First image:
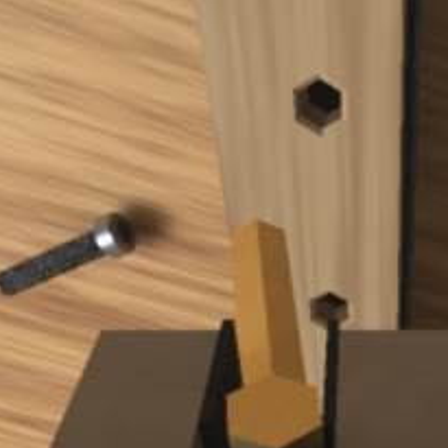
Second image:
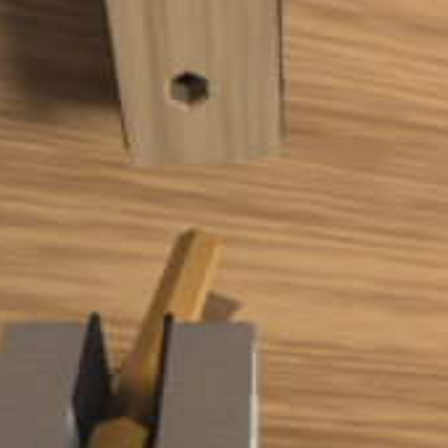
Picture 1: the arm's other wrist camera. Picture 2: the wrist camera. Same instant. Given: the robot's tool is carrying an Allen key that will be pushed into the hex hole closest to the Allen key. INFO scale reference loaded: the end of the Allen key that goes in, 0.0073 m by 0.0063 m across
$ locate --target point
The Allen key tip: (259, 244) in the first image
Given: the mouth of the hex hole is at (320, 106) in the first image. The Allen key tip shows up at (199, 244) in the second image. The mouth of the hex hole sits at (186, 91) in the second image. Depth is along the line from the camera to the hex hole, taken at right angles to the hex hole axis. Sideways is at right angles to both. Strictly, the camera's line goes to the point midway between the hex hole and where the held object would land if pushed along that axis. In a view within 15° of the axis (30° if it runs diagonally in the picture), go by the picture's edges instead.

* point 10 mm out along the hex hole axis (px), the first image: (310, 129)
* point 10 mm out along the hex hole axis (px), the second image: (188, 120)
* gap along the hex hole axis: 45 mm
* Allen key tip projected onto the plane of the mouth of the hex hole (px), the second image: (189, 89)
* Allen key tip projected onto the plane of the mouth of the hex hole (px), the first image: (317, 108)
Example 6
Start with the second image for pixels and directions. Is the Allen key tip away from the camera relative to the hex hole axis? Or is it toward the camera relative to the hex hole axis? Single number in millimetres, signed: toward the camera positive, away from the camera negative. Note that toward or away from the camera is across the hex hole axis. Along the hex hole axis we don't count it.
0
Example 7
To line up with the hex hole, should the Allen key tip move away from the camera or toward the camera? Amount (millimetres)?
0 mm
